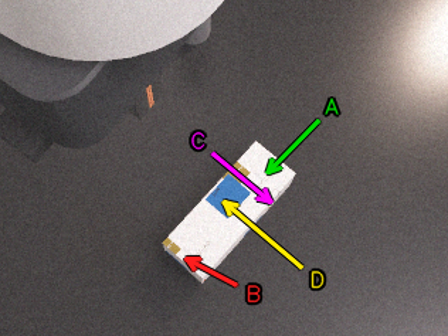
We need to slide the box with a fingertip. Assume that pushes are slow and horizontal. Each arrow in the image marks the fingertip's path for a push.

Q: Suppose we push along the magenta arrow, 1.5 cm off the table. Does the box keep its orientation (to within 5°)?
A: No
